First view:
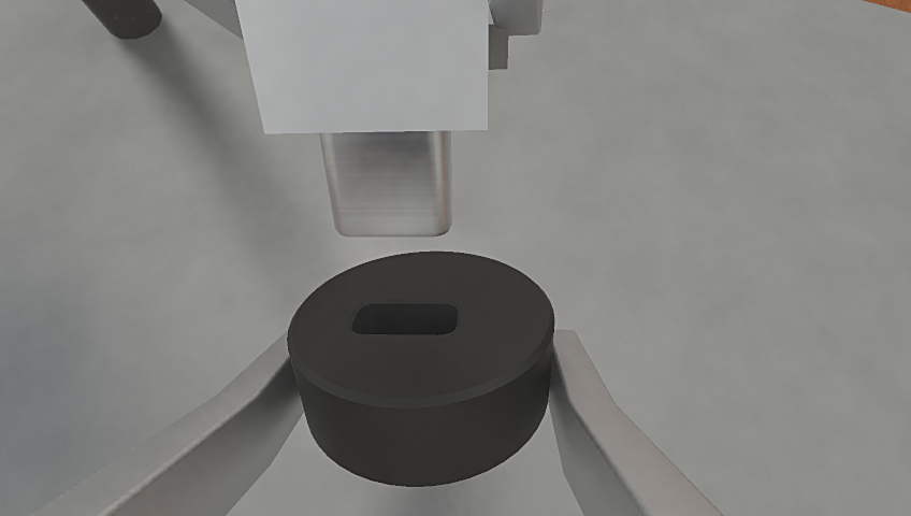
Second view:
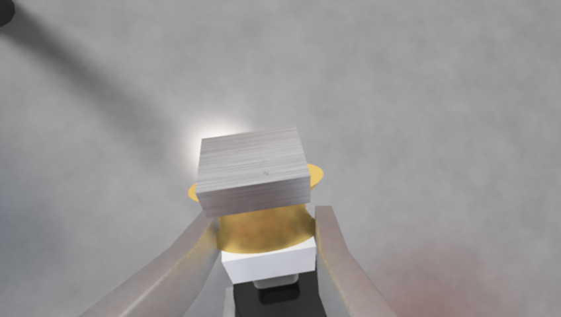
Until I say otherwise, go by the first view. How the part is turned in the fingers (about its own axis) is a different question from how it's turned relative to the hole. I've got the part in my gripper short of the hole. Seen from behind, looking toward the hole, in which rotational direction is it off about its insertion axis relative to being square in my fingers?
Counter-clockwise

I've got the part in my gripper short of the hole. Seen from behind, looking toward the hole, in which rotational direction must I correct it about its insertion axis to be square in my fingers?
Clockwise
